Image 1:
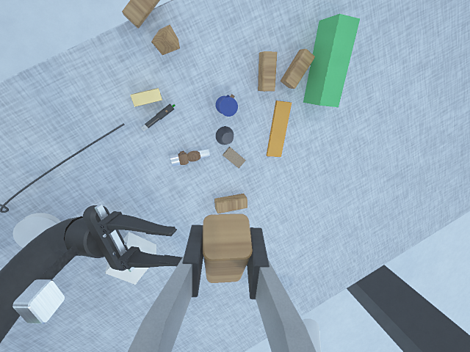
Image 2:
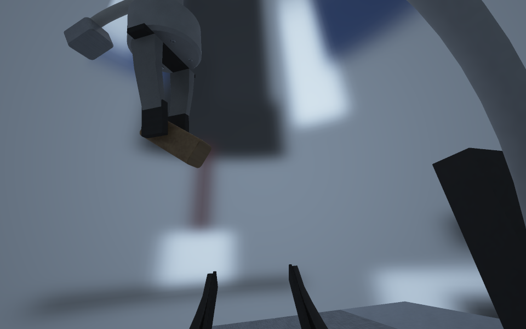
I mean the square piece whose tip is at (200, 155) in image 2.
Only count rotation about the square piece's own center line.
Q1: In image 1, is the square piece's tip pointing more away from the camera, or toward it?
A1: away
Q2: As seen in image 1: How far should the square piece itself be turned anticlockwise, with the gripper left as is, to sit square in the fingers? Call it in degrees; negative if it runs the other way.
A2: -5
